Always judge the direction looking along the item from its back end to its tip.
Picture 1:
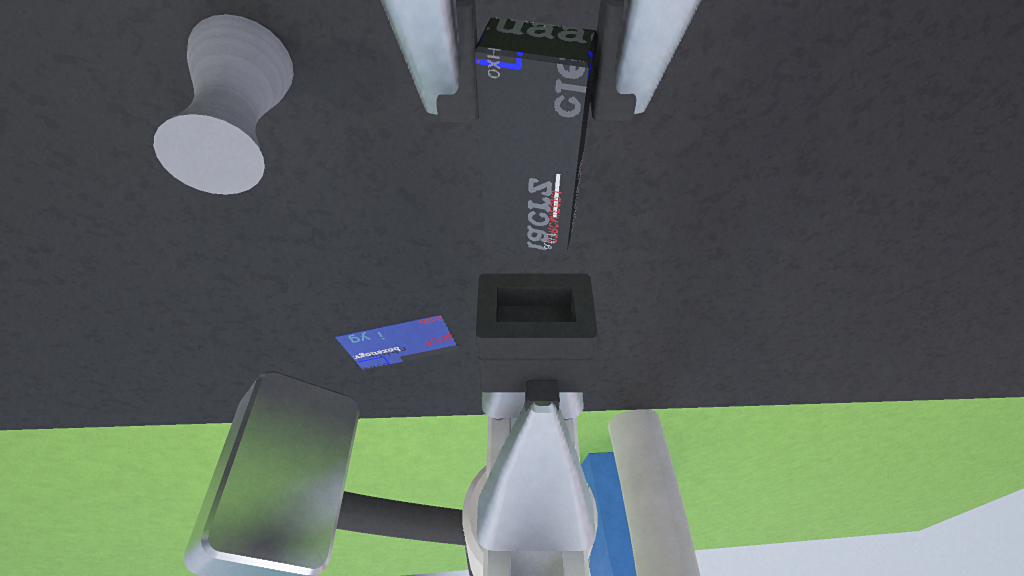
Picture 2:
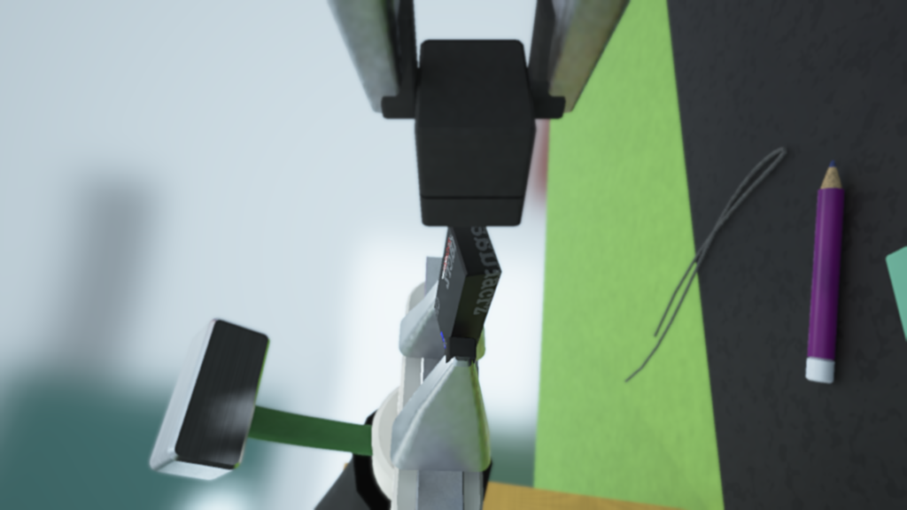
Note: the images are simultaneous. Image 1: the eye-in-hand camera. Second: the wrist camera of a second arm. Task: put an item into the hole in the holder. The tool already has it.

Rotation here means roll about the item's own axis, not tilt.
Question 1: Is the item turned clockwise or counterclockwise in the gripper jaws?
Clockwise
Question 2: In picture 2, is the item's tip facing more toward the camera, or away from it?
Toward
